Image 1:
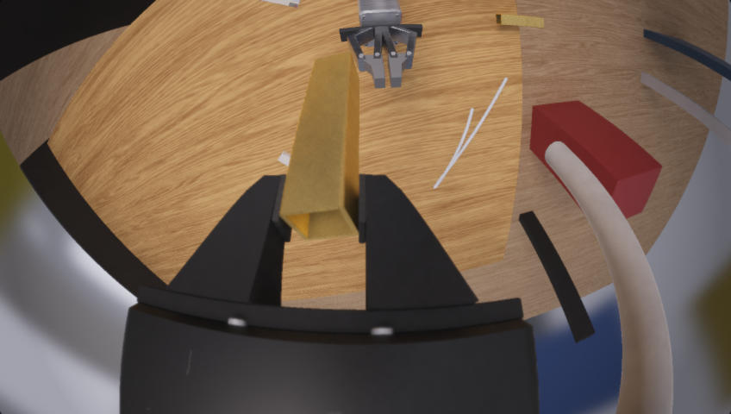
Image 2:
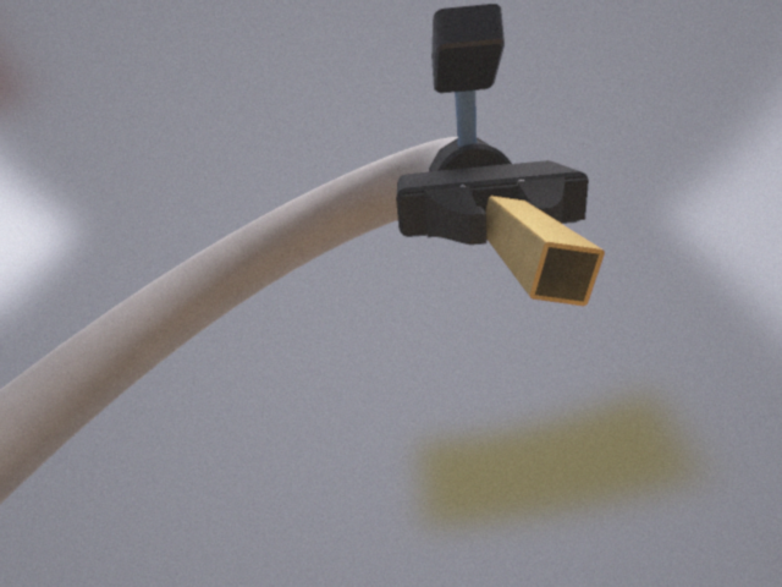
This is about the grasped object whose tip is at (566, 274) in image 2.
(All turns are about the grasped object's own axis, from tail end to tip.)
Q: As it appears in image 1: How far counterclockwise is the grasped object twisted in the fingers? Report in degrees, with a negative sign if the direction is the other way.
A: +13
